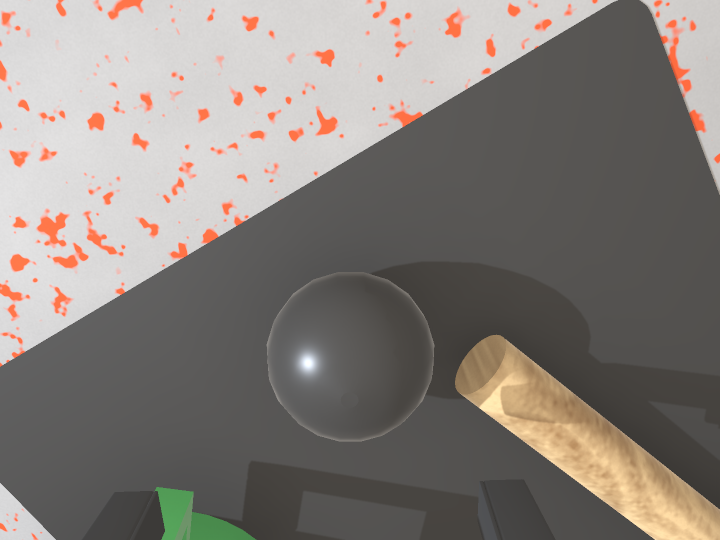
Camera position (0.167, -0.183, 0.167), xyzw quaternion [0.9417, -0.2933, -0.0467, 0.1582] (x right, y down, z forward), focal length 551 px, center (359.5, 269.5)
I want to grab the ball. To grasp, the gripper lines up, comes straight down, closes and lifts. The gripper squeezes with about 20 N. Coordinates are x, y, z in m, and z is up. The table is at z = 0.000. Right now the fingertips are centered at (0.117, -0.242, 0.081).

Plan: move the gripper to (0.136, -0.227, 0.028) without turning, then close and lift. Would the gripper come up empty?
Yes

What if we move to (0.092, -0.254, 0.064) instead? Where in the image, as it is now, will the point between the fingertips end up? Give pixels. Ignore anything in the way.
(270, 532)

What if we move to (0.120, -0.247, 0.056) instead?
(348, 433)

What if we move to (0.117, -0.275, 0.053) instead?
(401, 510)

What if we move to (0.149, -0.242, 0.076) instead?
(456, 410)

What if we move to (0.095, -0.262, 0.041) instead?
(305, 484)
